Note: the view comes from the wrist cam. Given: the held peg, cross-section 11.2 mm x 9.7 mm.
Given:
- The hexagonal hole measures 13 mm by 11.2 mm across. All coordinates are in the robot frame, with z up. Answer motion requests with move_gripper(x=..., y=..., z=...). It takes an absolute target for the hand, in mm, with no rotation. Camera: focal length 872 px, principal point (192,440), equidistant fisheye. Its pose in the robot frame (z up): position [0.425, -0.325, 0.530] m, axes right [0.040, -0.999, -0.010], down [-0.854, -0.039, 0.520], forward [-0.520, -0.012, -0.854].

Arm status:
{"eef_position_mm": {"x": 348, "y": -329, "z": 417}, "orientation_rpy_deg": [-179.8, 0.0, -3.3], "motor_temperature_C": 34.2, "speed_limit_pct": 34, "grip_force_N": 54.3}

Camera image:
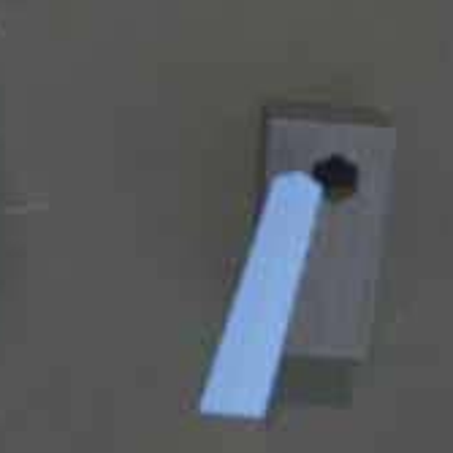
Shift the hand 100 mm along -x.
move_gripper(x=248, y=-329, z=417)
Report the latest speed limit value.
34%
